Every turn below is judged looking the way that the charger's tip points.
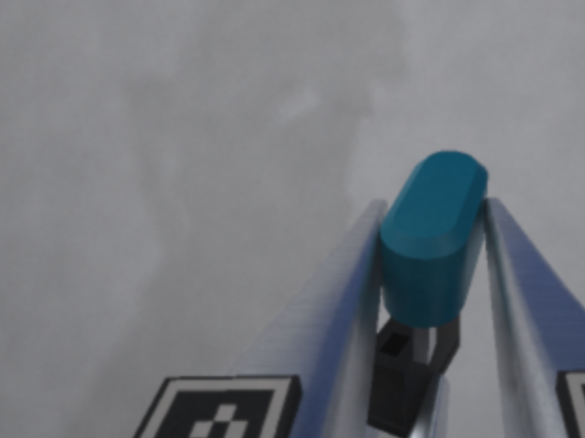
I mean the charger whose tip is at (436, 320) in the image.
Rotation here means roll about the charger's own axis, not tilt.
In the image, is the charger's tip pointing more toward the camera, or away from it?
Away
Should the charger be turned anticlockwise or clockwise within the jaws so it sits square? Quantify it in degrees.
15 degrees anticlockwise
